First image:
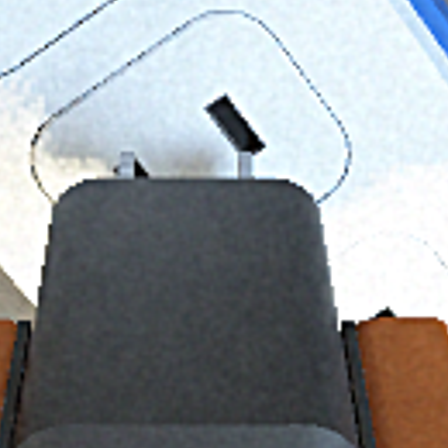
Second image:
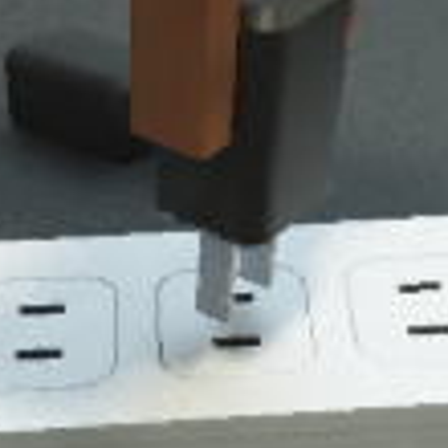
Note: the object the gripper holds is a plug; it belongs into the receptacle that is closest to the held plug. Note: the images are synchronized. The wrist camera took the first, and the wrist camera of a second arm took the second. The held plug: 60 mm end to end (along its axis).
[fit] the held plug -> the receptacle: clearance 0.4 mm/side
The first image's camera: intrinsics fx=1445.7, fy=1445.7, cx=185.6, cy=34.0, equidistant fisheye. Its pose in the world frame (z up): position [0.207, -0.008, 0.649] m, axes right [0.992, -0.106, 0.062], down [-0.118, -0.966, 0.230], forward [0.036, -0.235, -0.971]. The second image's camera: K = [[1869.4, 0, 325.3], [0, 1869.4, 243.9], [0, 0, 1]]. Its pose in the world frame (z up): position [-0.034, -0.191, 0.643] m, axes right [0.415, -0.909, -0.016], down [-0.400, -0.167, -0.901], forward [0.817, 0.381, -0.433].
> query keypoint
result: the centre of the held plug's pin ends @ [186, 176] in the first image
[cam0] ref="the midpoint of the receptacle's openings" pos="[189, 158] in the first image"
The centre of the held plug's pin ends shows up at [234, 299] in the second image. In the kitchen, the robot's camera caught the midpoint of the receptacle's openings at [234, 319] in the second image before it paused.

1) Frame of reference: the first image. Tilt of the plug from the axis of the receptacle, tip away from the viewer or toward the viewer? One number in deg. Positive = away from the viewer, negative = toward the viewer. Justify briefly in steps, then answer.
If it were straight, the plug would be seen about 24° from end-on
It's seen about 28° from end-on
Its rear end leans 28 - 24 = 4° away from the viewer, so its tip points toward the viewer
=> -4
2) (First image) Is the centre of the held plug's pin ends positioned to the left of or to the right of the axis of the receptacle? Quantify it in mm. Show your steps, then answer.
Tip at [186, 176], receptacle at [189, 158]
Gap along the axis ≈ 4.3 mm
Pushed straight in, it lands at [187, 160]
Its miss has a component of 1.1 px to the left
Scale that way ≈ 8.96 px/mm
Offset = 1.1 / 8.96 = 0.1 mm
=> Left, 0.1 mm
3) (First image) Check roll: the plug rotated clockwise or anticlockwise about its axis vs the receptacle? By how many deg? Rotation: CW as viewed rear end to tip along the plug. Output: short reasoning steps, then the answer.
Across its tip, its midline runs from [120, 175] to [251, 175]
Matched to the receptacle, that would run from [134, 209] to [239, 141]
So it's rolled about 37° clockwise
=> Clockwise, 37 deg
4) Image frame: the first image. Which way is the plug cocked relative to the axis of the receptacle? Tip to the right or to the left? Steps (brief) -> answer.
Tip at [186, 176]
30 mm back along its center line: [186, 331]
If it were straight, that would be at [171, 307]
The difference has a component of 17.0 px to the right
At about 11.08 px/mm, that's 17.0 / 11.08 = 1.5 mm
Its rear end leans asin(1.5 / 30) = 3° that way, so its tip points to the left
=> Left
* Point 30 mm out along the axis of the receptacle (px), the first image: [175, 283]
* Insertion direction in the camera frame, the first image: [0.04, -0.30, 0.95]
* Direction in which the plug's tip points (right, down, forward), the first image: [0.00, -0.38, 0.92]
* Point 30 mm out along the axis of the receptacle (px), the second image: [228, 166]
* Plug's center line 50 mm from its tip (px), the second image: [255, 32]
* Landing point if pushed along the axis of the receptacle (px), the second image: [235, 320]
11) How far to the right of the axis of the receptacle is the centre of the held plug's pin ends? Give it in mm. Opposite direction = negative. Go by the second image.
0.1
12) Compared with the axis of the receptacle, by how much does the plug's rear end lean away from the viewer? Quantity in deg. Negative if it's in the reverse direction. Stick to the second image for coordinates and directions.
-1
